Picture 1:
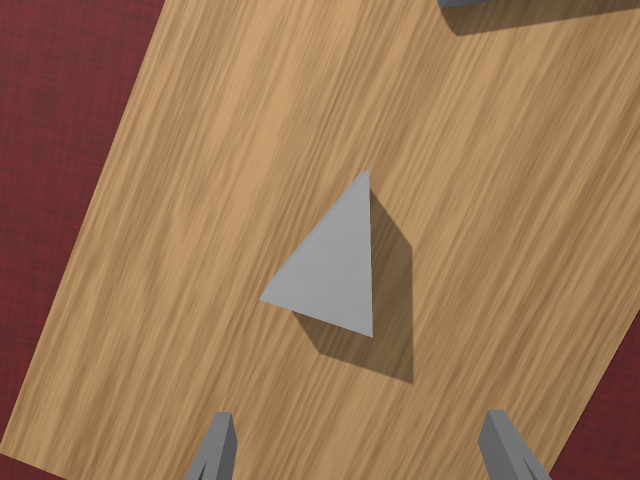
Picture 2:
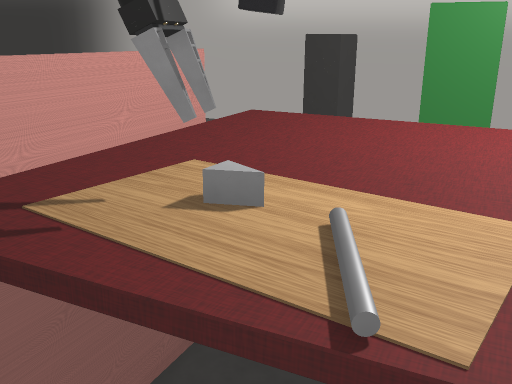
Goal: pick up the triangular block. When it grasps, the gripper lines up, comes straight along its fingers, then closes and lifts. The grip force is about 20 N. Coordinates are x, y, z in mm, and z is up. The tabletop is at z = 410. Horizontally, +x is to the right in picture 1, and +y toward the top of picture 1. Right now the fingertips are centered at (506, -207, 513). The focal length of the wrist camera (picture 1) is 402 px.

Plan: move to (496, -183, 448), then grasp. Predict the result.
It's held firmly, and lifts cleanly.
